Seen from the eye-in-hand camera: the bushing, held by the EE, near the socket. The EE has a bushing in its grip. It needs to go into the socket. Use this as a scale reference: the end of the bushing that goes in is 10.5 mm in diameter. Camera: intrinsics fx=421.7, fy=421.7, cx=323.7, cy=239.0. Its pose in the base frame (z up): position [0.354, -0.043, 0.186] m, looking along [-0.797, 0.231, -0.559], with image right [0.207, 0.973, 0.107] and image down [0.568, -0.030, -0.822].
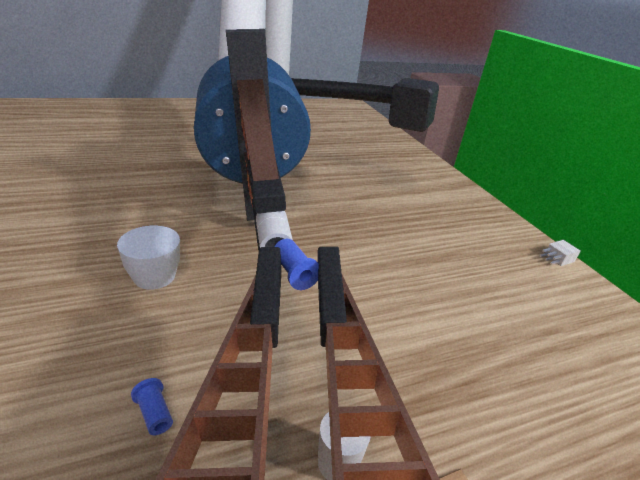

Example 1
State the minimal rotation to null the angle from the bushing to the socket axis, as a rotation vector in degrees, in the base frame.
[0, 6, -15]

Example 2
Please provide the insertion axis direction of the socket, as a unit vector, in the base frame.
[-1.00, 0.00, 0.02]

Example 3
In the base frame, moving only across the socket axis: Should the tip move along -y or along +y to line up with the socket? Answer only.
-y

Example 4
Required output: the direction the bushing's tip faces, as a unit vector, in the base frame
[-0.96, -0.26, -0.08]
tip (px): (284, 249)
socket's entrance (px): (276, 247)
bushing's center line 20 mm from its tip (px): (303, 273)
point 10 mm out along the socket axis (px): (279, 261)
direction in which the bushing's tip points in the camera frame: [-0.46, -0.48, 0.75]
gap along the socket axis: 1.6 mm
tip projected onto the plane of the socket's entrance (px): (284, 246)
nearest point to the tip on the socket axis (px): (277, 249)
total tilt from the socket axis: 16 deg
